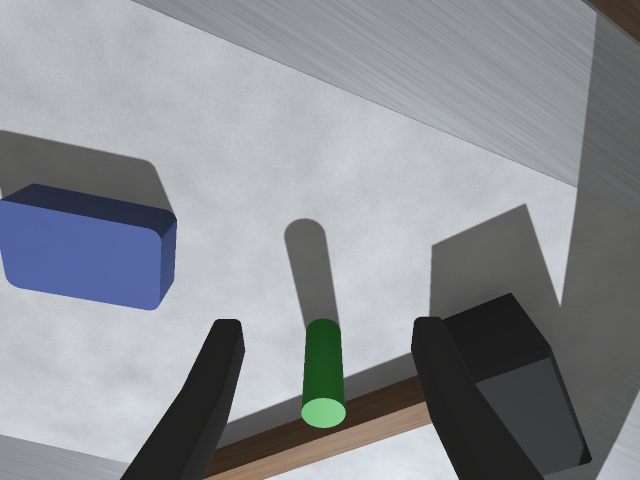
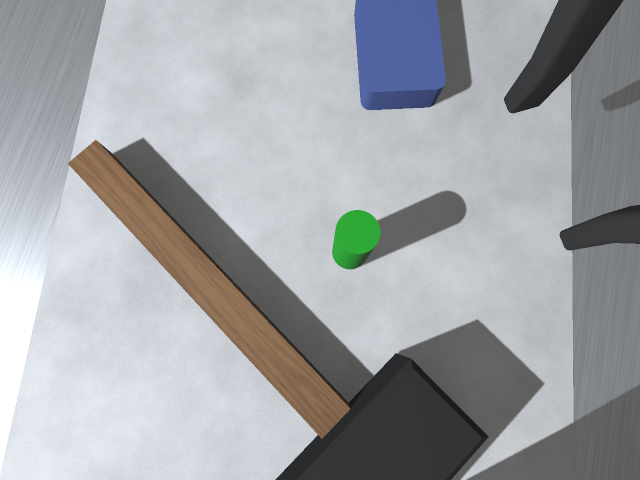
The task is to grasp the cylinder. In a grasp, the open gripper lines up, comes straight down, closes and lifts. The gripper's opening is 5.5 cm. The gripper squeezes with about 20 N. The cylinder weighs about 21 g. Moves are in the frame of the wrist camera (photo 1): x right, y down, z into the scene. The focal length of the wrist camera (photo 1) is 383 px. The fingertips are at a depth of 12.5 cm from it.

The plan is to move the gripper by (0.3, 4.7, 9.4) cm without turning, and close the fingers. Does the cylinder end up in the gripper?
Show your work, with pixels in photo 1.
Open fingertips: (281, 377) and (377, 376)
Their height above the table: 3.5 cm
Way in: clear.
The fingers overlap it by 2.6 cm from their tips.
Width at the pads: 2.2 cm
Once gripped, the pads press on it head-on.
Weight: about 21 g
Center of mass: (323, 367), 0.3 cm horizontally from the middle of where it's gripped
The pads can hold that.
Answer: Yes.

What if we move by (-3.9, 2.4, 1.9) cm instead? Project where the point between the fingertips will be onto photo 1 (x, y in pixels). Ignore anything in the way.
(221, 387)

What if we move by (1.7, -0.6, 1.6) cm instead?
(373, 309)
